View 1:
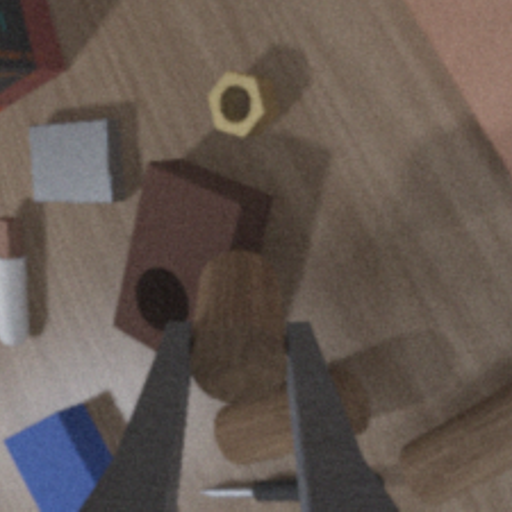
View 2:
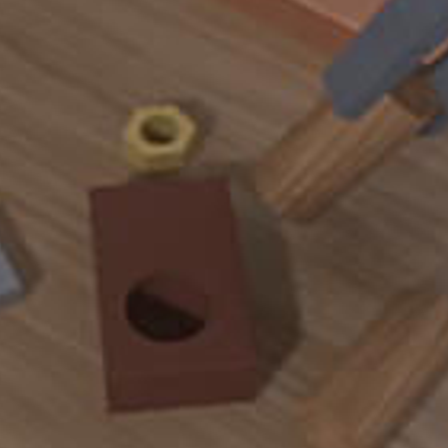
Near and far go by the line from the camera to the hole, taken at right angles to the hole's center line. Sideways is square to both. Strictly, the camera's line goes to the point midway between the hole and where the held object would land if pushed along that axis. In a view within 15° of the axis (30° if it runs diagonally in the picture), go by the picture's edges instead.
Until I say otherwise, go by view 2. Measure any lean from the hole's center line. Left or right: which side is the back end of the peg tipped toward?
Right
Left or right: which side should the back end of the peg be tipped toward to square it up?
Left
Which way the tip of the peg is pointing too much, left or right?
It points too much to the left.
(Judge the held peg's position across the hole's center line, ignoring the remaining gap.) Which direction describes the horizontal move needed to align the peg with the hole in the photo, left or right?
Left
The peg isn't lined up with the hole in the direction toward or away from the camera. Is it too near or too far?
Too far
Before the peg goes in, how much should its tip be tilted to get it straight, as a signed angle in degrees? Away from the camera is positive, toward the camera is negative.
+6°
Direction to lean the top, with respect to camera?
Toward the camera.
